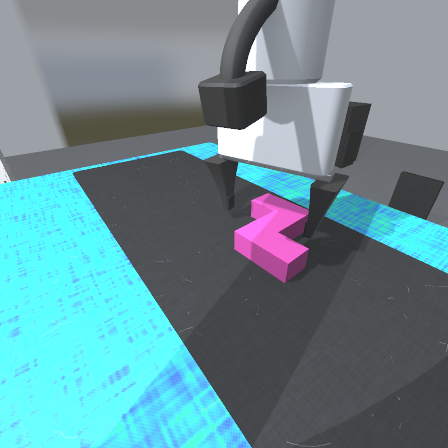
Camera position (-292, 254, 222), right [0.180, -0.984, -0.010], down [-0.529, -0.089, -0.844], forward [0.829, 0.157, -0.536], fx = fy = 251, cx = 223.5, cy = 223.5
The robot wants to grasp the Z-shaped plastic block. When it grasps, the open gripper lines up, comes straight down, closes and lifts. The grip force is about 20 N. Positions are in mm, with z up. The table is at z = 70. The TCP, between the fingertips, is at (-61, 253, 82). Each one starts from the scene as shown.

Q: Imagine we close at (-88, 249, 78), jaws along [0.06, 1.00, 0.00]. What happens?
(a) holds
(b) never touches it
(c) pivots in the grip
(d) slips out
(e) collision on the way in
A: a

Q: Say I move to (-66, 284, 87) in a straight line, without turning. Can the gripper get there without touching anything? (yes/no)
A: no

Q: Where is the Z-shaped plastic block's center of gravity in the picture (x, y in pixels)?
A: (274, 229)

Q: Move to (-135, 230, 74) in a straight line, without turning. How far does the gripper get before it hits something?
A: About 54 mm

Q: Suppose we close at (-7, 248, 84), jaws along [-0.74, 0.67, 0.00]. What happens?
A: A finger catches its edge, and pushes it aside.

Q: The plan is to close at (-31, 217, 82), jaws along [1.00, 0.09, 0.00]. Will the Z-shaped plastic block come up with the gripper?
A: No.

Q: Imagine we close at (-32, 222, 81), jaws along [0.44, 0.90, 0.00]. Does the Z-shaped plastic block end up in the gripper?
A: No.

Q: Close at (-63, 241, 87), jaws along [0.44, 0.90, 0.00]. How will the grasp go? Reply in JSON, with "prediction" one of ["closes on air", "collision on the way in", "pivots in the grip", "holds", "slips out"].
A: {"prediction": "holds"}

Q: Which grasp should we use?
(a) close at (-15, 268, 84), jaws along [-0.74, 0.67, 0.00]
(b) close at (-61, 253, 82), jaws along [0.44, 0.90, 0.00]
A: (b)

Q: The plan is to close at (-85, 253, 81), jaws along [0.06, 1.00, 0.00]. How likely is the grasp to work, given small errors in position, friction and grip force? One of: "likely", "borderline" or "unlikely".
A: likely
